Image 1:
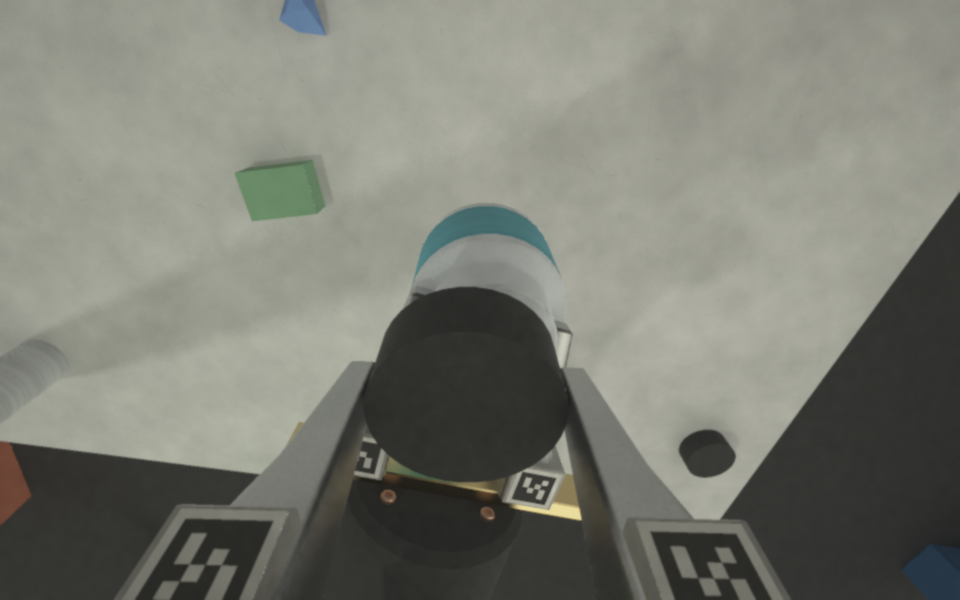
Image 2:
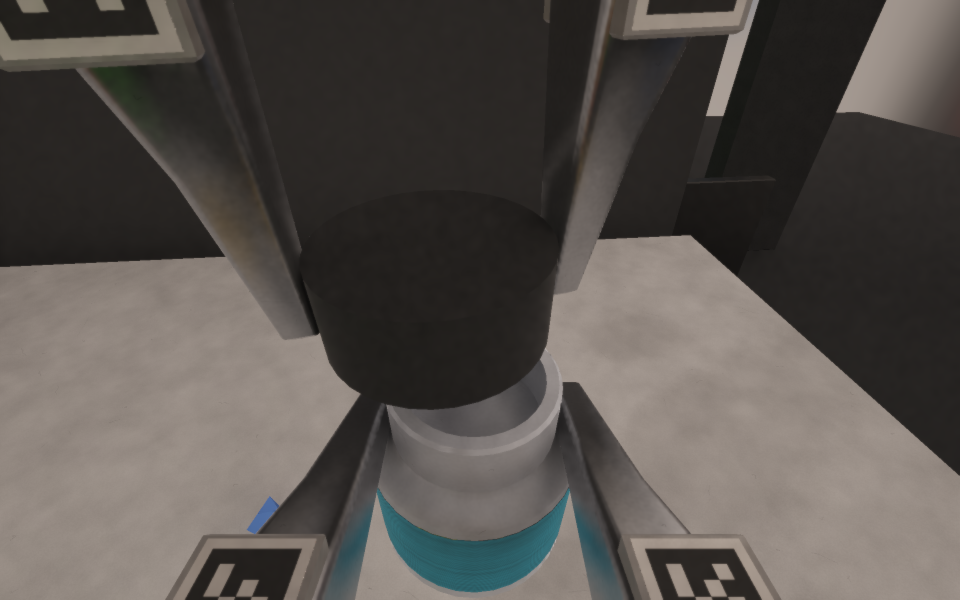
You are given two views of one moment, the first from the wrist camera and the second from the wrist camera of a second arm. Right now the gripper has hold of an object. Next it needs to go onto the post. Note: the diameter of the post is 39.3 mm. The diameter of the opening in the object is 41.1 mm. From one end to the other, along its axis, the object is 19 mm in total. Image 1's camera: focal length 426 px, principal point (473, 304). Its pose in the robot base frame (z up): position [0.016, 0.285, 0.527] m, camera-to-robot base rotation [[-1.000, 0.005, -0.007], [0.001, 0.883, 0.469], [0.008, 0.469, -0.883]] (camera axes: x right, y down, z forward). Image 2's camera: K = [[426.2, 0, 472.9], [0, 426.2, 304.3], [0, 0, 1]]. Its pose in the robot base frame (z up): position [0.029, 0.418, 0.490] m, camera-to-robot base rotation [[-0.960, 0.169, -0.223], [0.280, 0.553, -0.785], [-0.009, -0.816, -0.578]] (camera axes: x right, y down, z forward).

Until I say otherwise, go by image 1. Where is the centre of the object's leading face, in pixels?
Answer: (467, 362)

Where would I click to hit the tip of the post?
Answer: (490, 344)

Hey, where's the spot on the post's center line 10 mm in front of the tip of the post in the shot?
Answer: (491, 366)

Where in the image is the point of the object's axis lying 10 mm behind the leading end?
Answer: (467, 388)

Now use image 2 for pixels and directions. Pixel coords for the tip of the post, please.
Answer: (473, 374)

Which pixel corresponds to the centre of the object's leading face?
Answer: (438, 322)

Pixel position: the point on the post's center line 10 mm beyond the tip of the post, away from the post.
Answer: (473, 341)

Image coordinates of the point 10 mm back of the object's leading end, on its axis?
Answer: (434, 282)

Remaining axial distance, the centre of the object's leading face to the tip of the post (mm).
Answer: 13 mm

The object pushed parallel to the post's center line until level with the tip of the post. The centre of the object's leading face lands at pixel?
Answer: (441, 368)

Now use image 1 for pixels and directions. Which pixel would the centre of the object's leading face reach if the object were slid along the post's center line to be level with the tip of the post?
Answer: (468, 333)

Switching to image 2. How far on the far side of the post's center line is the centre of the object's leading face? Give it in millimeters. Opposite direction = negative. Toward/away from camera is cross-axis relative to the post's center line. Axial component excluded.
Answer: +2

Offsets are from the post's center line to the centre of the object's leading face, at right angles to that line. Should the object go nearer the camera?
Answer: Yes

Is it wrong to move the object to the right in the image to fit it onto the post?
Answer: No

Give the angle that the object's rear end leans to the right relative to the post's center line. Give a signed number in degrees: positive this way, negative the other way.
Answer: -1
